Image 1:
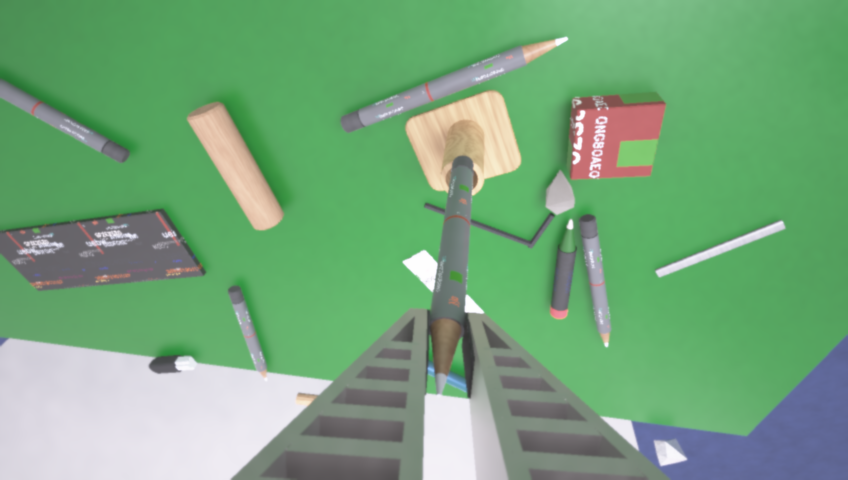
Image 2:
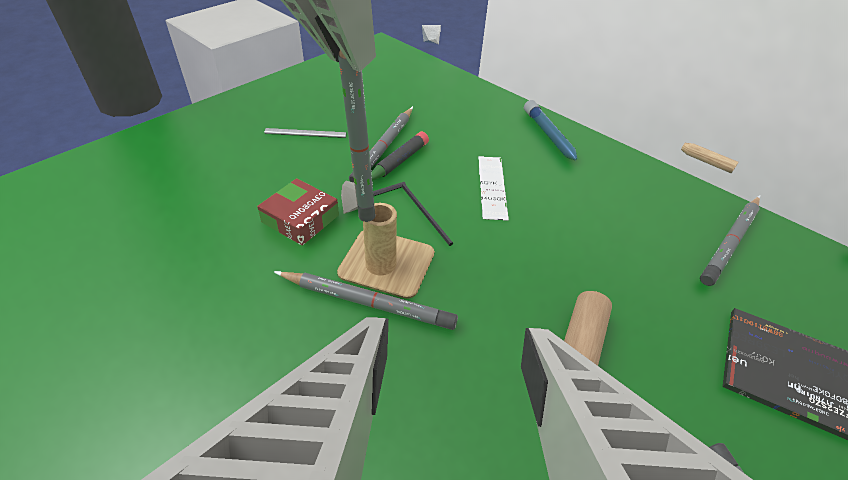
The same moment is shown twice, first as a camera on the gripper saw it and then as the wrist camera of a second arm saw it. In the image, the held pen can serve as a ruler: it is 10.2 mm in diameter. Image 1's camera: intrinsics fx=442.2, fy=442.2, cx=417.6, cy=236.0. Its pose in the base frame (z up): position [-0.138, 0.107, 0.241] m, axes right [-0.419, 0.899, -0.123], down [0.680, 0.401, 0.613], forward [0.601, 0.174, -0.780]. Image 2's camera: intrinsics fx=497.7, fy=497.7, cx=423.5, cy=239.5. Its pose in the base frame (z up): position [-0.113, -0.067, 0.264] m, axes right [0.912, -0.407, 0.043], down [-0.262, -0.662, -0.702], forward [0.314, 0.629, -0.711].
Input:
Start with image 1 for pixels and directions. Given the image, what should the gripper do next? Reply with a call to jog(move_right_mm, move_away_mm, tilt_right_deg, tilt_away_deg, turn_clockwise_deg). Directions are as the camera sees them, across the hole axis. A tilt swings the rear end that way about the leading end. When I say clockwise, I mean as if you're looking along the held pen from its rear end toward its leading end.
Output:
jog(0.1, 10.6, 0, 3, 0)
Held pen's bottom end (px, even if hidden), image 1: (463, 164)
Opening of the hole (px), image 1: (461, 179)
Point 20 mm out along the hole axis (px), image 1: (459, 201)
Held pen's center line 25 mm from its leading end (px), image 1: (460, 189)
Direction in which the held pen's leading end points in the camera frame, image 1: [0.13, -0.57, 0.82]
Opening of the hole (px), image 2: (379, 213)
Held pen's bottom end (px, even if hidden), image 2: (367, 217)
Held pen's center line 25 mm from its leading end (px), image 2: (363, 186)
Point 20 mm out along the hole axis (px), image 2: (378, 189)
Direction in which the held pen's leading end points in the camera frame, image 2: [-0.01, 0.67, 0.74]
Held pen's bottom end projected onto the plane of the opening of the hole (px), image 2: (367, 221)
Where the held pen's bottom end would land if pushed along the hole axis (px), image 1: (463, 160)
